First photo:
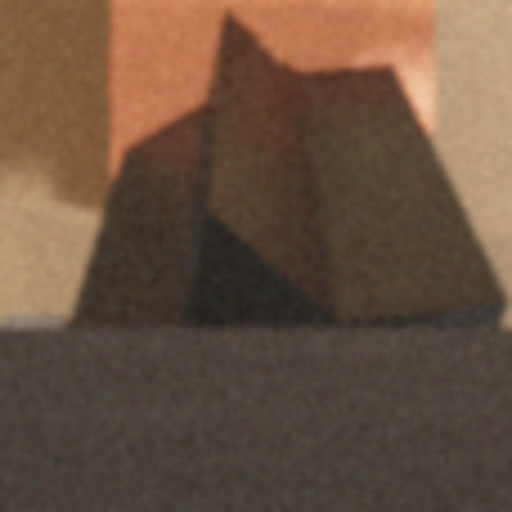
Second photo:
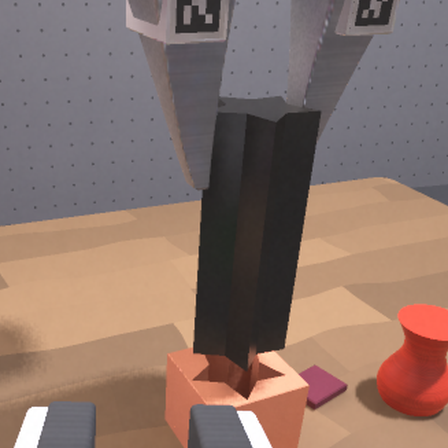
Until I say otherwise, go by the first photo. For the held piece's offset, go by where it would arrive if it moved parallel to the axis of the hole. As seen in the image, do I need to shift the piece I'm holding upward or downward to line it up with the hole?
downward

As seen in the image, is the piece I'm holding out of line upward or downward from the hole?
upward
